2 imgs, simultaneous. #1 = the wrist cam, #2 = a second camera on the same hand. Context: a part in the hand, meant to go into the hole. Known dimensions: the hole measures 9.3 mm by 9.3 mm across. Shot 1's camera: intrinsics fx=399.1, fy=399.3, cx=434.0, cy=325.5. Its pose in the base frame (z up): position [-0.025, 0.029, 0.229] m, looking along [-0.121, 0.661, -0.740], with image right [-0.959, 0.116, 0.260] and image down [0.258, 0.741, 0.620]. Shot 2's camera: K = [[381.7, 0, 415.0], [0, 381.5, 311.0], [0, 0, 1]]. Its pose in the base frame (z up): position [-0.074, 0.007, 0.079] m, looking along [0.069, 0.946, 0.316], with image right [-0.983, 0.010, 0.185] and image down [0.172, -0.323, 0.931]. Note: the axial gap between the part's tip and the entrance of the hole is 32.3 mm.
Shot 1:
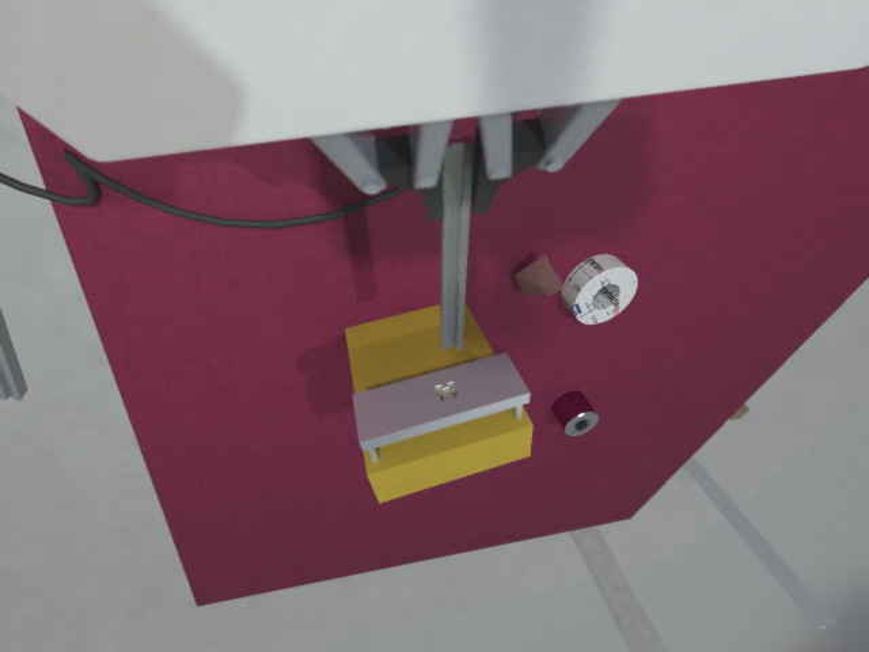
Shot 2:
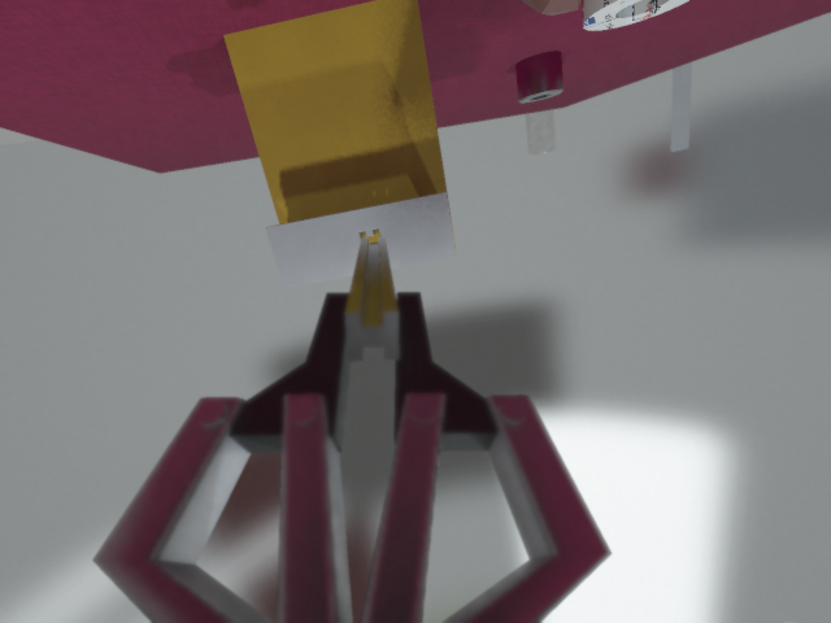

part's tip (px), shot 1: (450, 343)
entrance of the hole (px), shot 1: (447, 391)
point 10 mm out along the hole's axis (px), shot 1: (445, 378)
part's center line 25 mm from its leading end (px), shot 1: (452, 299)
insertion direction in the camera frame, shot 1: [0.11, 0.74, 0.66]
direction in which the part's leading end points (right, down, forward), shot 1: [0.01, 0.75, 0.66]
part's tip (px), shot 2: (373, 249)
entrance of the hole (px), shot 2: (371, 240)
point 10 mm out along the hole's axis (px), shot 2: (368, 243)
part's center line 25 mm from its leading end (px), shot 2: (373, 262)
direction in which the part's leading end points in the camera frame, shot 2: [-0.10, -0.33, 0.94]
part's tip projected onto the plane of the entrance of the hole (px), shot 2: (380, 238)
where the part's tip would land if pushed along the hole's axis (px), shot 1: (455, 388)
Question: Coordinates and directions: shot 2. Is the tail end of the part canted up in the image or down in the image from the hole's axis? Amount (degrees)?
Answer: 1 degree down
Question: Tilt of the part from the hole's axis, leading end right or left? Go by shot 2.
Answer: left
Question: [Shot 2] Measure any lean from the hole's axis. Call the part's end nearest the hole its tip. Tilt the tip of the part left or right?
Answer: Right
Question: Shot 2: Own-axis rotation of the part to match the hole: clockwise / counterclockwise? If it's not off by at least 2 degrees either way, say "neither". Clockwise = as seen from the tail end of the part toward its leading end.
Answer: counterclockwise
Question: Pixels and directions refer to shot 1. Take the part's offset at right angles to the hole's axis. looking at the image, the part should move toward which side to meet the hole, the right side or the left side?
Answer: the left side
